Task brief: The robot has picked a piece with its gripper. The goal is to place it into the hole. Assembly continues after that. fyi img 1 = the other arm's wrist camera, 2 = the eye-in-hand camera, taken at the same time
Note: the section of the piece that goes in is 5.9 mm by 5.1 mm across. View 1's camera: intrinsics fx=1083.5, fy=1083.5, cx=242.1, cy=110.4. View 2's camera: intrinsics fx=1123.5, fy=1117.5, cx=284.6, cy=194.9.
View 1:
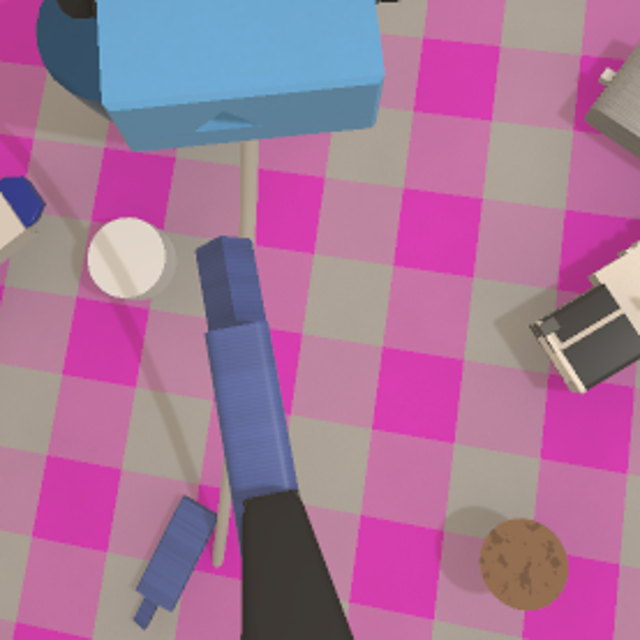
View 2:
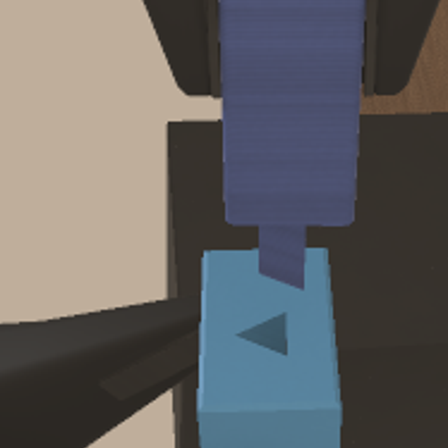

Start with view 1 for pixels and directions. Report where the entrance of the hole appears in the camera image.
(226, 123)
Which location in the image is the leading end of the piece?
(222, 240)
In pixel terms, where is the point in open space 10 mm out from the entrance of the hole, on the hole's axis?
(234, 220)
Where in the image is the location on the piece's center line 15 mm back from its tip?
(248, 393)
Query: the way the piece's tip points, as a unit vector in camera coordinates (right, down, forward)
[-0.17, -0.94, 0.28]
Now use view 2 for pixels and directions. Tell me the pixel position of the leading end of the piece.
(288, 274)
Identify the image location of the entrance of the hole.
(269, 334)
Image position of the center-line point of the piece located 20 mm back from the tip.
(290, 123)
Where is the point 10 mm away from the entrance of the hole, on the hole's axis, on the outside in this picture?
(267, 275)
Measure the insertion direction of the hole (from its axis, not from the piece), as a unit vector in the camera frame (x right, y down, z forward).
[0.01, 0.76, 0.65]
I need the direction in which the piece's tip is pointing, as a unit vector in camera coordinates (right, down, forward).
[-0.01, 0.82, 0.58]
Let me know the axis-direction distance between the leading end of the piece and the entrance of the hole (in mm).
11.5 mm
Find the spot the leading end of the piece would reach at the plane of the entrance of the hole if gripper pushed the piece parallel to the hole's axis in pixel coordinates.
(289, 343)
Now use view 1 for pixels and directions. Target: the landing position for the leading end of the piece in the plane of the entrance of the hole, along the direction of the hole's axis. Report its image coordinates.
(213, 131)
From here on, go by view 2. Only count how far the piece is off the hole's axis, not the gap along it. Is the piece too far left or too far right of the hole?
right
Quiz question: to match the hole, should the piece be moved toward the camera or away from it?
Away from it
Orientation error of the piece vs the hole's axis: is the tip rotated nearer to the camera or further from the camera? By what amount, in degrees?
Nearer, 5.0°
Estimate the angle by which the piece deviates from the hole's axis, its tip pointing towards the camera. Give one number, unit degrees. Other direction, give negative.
5.0
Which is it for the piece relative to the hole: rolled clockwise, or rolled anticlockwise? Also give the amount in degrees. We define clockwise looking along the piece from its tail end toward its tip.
Clockwise, 1.8°
